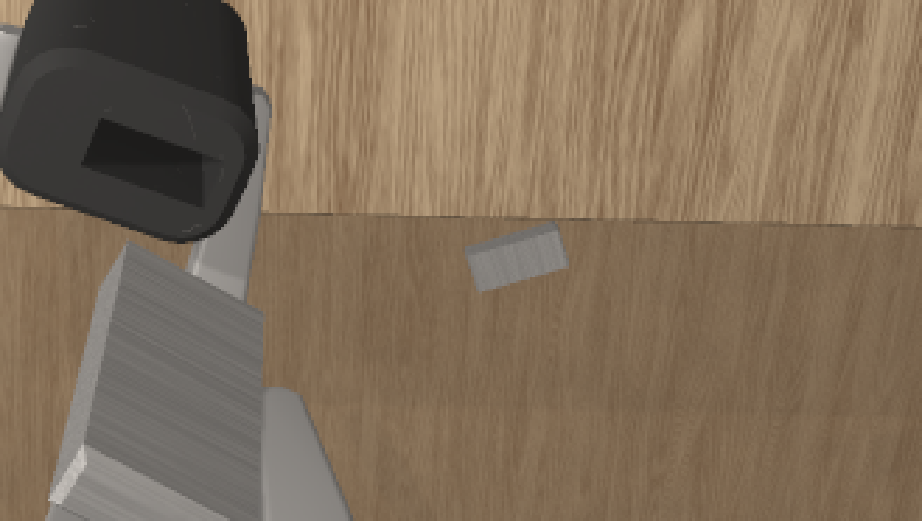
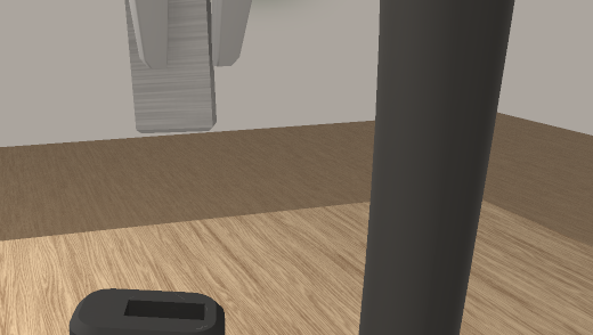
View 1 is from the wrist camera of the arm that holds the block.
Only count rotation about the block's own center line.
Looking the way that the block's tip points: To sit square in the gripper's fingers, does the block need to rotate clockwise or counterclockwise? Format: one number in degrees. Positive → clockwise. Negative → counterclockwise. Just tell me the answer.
-29
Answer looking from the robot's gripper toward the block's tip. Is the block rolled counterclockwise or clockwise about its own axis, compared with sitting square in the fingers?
clockwise
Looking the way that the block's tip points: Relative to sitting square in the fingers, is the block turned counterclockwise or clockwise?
clockwise
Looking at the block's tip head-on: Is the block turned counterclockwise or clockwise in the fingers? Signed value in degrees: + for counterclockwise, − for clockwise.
29
